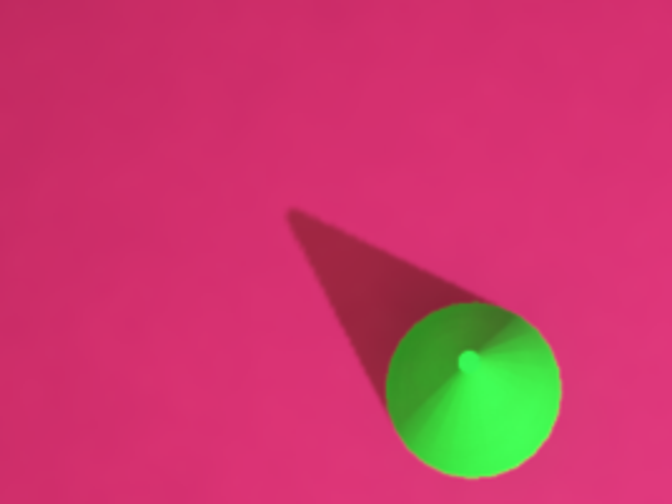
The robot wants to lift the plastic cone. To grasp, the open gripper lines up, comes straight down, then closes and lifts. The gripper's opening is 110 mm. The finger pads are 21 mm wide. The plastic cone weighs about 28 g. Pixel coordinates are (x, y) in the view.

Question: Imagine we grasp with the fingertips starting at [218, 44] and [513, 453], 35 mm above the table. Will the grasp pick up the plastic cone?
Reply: Yes.
